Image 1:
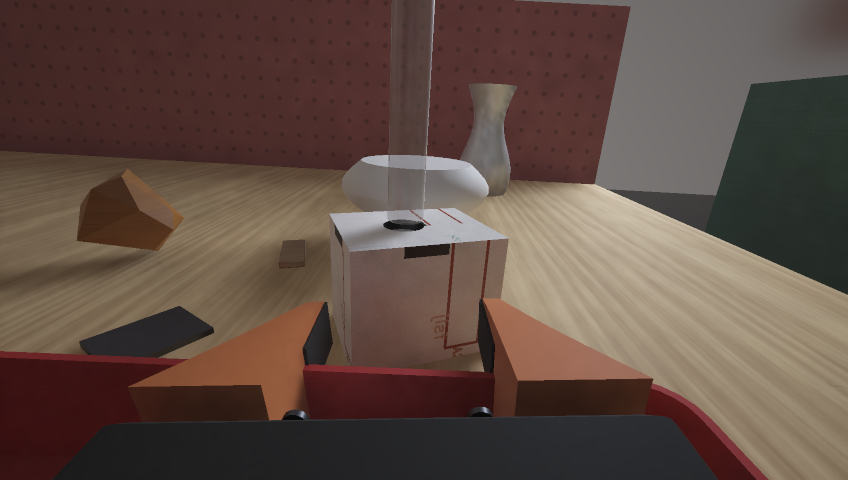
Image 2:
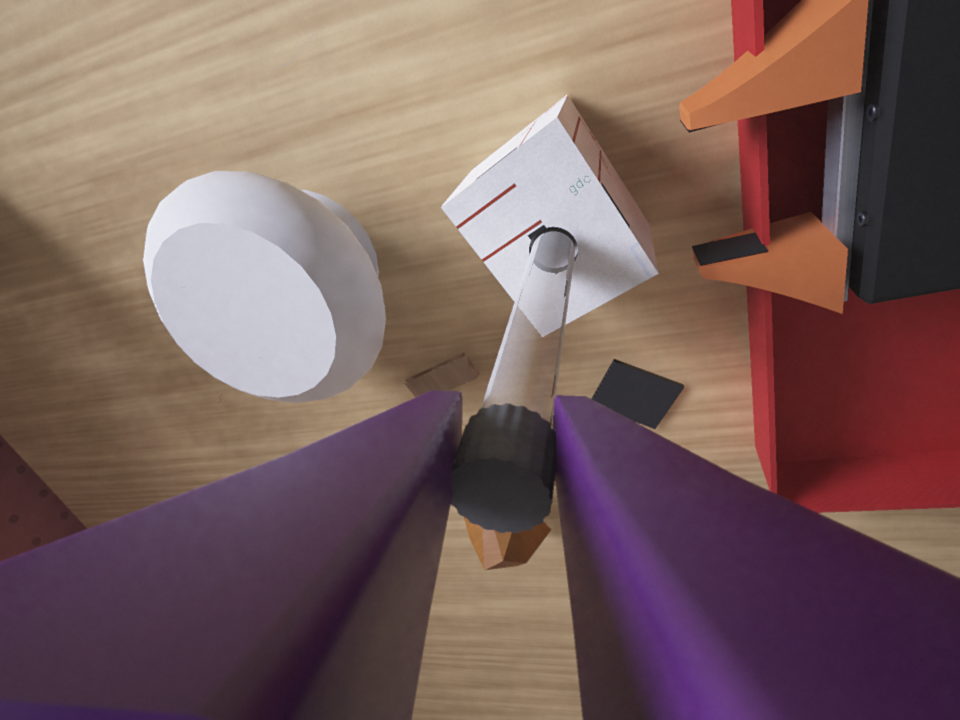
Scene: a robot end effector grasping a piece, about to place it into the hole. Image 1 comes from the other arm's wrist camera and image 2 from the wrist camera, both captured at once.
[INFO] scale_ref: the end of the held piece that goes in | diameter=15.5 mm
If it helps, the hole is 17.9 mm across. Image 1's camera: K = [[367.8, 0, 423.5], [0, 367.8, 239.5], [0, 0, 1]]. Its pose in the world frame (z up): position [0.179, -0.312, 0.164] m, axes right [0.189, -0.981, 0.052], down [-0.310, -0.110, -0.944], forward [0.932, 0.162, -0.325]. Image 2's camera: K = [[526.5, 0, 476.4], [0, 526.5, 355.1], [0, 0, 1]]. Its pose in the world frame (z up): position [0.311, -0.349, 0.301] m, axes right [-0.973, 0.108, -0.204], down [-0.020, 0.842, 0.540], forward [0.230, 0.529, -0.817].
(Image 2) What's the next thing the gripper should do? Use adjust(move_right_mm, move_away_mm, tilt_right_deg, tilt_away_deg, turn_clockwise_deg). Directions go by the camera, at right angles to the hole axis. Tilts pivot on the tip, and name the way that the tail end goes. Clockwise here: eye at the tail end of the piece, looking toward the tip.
adjust(-0.2, 0.8, 0, 0, 0)
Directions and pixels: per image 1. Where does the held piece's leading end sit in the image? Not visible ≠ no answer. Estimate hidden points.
[405, 220]
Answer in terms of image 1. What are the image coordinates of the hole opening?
[403, 225]
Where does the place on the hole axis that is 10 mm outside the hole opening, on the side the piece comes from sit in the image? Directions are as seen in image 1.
[404, 202]
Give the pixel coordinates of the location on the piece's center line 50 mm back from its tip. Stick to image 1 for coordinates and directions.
[409, 95]
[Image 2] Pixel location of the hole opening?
[553, 250]
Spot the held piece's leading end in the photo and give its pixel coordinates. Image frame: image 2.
[553, 251]
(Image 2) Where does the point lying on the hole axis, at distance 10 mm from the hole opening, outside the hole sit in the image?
[550, 261]
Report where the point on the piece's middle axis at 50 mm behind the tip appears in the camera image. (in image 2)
[538, 317]
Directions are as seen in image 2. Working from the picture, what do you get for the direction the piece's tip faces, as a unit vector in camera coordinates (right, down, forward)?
[0.20, -0.54, 0.82]
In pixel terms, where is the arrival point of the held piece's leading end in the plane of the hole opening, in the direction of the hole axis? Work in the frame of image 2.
[554, 248]
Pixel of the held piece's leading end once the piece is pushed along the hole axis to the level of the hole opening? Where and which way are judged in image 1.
[405, 225]
